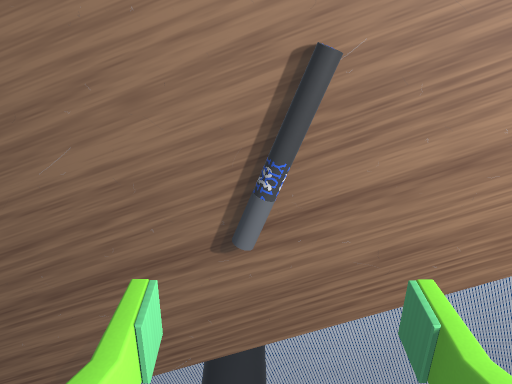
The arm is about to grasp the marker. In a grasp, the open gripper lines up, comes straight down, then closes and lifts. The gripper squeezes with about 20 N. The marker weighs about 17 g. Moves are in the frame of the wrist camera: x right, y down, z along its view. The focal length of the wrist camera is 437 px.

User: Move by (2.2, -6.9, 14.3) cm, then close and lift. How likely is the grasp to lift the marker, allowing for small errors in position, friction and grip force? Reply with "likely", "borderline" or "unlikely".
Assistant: likely

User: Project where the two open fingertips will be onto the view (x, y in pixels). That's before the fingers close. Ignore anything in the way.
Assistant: (245, 135) and (360, 136)

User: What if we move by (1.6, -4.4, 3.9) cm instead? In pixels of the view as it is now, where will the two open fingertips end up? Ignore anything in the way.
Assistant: (224, 165) and (410, 166)

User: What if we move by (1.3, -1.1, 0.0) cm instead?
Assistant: (205, 269) and (447, 270)
